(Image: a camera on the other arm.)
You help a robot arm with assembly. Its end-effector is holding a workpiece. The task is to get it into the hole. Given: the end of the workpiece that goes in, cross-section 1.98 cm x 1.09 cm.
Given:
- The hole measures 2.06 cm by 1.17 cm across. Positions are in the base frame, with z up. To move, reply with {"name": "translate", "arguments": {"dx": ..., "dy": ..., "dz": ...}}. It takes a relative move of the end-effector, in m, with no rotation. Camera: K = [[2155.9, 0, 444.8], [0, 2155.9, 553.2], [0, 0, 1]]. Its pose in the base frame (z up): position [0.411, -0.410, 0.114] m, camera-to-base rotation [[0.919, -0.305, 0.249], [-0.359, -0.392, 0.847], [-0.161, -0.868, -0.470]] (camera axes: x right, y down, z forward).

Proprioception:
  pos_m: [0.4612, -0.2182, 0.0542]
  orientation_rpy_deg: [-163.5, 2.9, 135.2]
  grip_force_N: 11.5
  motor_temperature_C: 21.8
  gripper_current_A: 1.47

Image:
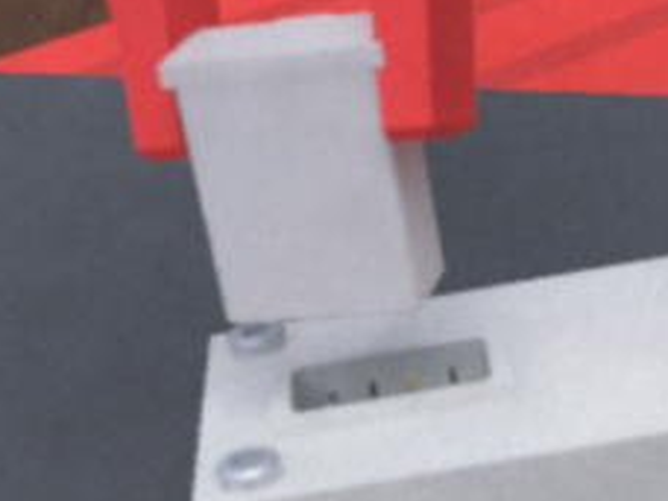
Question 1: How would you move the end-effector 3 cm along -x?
{"name": "translate", "arguments": {"dx": -0.0300, "dy": 0.0000, "dz": 0.0000}}
